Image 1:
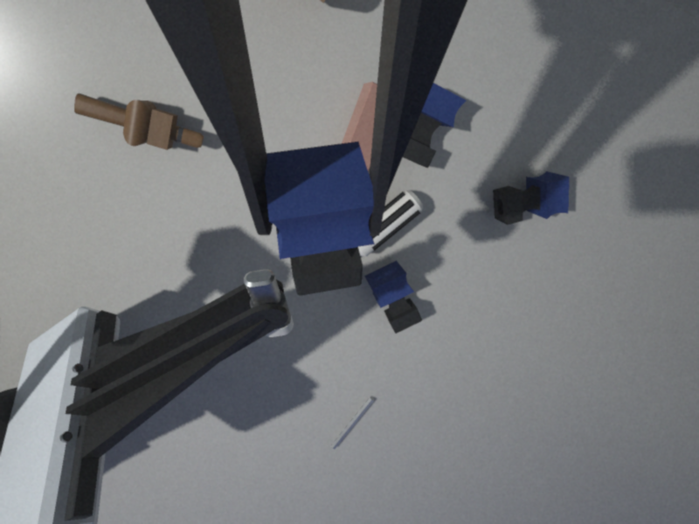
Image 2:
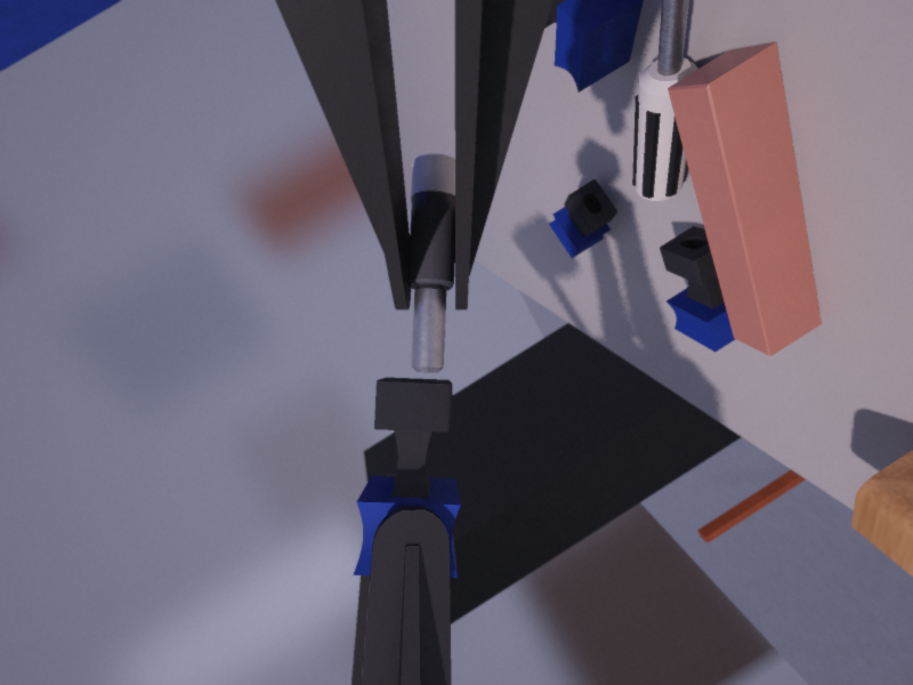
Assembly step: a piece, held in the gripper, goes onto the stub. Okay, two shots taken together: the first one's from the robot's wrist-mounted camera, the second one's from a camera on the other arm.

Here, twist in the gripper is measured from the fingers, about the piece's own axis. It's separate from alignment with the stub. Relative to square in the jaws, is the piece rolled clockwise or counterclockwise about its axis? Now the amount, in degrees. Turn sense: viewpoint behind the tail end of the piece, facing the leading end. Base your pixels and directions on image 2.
Counterclockwise, 10°
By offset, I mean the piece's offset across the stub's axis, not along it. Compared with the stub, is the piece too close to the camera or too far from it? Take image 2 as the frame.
Too far
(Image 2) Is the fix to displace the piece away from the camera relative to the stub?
No
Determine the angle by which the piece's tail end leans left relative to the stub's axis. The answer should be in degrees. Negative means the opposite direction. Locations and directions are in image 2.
0
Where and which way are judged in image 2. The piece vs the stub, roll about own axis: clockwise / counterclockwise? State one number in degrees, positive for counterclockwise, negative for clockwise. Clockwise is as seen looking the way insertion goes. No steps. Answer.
+1
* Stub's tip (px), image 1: [258, 276]
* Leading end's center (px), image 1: [325, 268]
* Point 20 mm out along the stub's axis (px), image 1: [246, 245]
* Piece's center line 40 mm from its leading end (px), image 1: [318, 193]
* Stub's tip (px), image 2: [427, 372]
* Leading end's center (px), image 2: [416, 379]
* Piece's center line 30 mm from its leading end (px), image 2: [411, 493]
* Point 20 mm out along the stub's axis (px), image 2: [423, 464]
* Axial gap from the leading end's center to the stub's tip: 2.6 mm
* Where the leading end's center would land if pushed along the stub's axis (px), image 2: [416, 369]
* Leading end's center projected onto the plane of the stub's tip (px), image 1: [326, 272]
